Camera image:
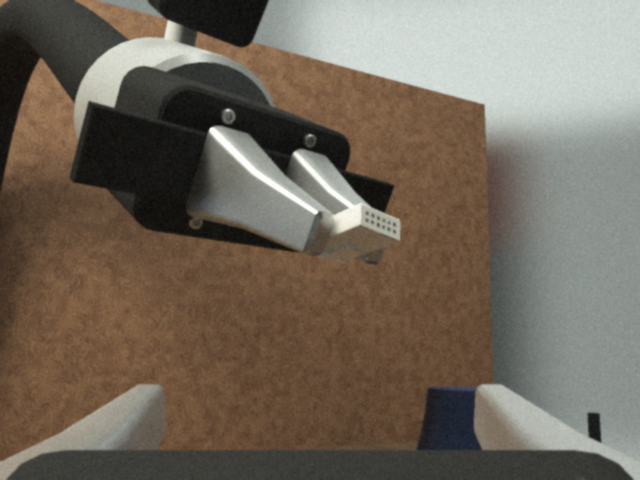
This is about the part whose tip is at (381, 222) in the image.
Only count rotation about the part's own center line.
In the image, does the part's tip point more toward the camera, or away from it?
toward
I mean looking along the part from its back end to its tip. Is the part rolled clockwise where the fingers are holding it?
no
